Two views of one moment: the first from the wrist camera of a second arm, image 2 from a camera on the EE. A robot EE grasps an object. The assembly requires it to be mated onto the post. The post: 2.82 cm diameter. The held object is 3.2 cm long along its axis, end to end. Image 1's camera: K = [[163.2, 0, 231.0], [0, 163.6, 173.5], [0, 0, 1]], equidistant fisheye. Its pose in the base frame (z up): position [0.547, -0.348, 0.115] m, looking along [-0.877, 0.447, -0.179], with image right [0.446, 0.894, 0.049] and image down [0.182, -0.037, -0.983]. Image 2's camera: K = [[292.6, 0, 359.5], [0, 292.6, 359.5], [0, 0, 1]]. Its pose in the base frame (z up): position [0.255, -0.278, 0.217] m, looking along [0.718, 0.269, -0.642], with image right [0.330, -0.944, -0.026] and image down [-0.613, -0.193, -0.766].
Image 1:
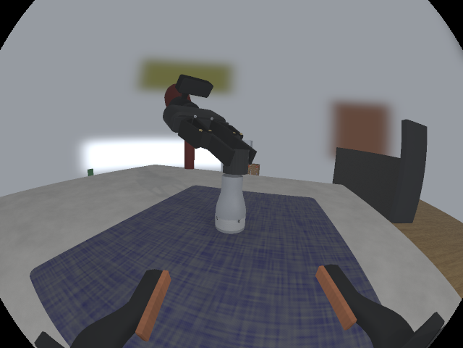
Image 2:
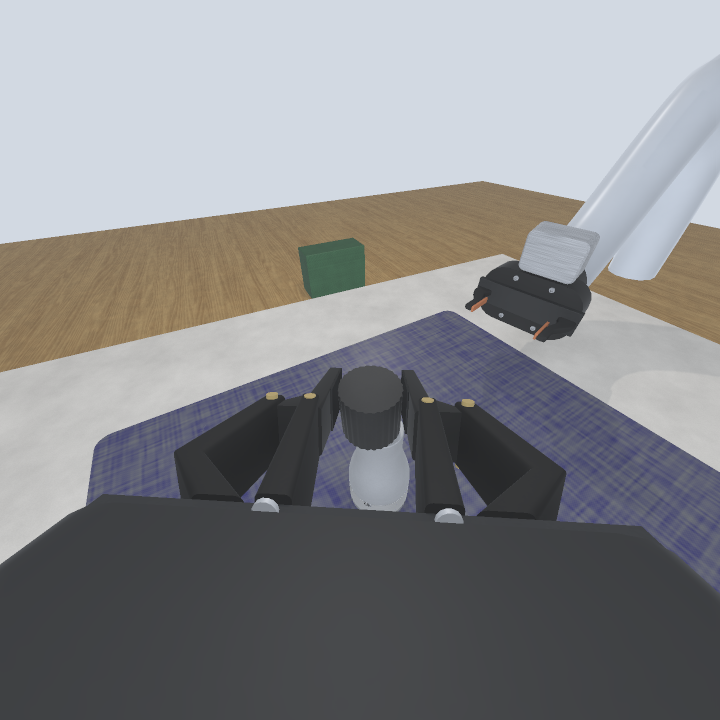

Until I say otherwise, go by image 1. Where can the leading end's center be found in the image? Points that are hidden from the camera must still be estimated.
(235, 172)

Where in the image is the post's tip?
(232, 175)

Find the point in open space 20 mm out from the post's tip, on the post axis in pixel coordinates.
(233, 160)

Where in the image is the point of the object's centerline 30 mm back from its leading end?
(236, 150)

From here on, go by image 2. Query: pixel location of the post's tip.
(380, 427)

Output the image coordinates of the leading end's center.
(371, 424)

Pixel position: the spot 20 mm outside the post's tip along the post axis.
(380, 404)

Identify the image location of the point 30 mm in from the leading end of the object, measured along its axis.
(370, 389)

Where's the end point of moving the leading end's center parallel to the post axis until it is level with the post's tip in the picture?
(371, 427)

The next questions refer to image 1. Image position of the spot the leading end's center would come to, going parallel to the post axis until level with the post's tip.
(235, 175)

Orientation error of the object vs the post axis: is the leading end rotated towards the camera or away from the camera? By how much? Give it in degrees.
towards, 1 degree

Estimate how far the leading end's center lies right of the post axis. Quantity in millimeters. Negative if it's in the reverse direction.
3.5

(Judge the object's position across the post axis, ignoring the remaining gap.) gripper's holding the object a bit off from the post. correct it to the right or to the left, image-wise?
to the left

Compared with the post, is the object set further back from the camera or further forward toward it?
Further back

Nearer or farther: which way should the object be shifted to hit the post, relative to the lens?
Nearer

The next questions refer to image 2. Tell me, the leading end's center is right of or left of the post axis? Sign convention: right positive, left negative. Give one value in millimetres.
-5.4
